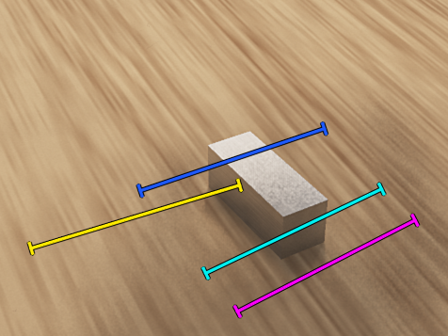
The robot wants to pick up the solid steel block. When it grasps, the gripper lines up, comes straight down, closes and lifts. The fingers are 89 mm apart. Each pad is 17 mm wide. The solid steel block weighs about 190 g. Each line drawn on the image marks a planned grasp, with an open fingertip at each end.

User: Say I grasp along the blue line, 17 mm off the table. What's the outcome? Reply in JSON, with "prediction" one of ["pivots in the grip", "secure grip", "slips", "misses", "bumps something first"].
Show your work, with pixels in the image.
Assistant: Open fingertips: (140, 190) and (324, 128)
Way in: clear.
The fingers overlap it by 4 mm from their tips.
Width at the pads: 20 mm
Once gripped, the pads press on it head-on.
Weight: about 190 g
Center of mass: (264, 192), 19 mm horizontally from the middle of where it's gripped
The pads can hold that.
Answer: {"prediction": "secure grip"}
